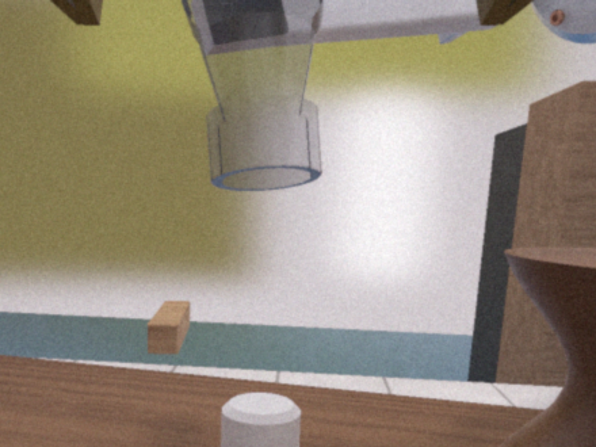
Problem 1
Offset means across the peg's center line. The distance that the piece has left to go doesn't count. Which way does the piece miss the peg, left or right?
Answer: left
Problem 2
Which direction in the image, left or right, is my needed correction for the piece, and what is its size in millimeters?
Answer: Right, 1 mm
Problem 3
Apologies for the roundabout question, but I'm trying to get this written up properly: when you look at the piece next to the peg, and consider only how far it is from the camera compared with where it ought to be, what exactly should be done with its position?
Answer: Move it farther from the camera
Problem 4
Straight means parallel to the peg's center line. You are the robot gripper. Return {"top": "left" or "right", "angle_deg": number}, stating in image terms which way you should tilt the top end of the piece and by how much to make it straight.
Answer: {"top": "right", "angle_deg": 6}
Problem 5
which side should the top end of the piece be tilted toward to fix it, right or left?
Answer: right
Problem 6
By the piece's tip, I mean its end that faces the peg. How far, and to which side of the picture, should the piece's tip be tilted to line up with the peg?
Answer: 6° to the left
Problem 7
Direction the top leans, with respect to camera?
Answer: Away from the camera.
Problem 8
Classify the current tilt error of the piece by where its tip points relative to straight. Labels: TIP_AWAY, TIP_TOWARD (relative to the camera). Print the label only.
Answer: TIP_TOWARD
